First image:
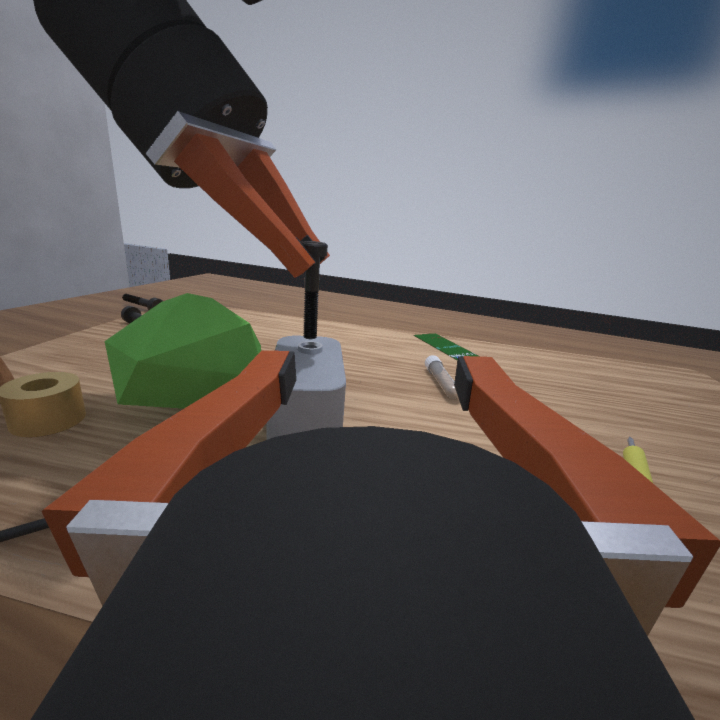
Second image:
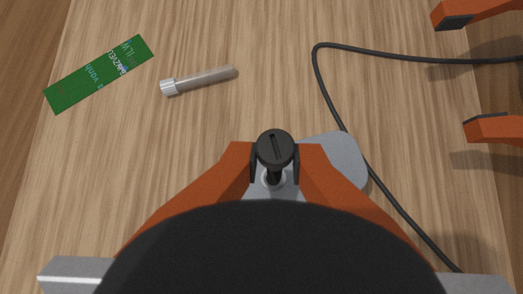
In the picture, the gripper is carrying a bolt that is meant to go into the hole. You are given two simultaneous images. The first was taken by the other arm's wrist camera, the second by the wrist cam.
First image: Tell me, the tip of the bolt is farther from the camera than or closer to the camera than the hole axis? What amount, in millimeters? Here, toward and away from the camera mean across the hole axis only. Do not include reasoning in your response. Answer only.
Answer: closer, 0.7 mm

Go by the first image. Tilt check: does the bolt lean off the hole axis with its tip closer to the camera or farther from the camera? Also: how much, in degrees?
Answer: farther, 2 degrees

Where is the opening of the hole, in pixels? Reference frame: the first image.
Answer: (310, 345)

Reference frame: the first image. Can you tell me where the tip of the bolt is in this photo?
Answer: (310, 337)

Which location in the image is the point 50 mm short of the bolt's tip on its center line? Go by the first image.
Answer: (313, 246)

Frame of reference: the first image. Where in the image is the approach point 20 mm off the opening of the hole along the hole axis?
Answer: (311, 311)

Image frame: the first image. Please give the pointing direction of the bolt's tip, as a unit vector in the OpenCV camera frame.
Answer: [-0.08, 0.92, 0.39]

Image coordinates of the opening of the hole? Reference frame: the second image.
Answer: (273, 177)

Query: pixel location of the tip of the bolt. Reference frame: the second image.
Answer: (274, 176)

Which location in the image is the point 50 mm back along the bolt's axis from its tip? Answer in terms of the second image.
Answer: (275, 148)

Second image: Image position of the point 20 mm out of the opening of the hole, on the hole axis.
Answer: (272, 169)

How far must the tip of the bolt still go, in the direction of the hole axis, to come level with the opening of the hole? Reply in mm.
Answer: 5.0 mm

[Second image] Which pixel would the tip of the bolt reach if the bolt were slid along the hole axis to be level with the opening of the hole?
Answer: (274, 177)

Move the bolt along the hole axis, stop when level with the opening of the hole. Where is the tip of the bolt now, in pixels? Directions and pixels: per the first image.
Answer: (309, 345)

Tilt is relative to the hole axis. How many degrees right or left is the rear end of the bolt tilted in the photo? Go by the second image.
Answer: 2° right.

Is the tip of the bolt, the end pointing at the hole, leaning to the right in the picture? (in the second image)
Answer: No
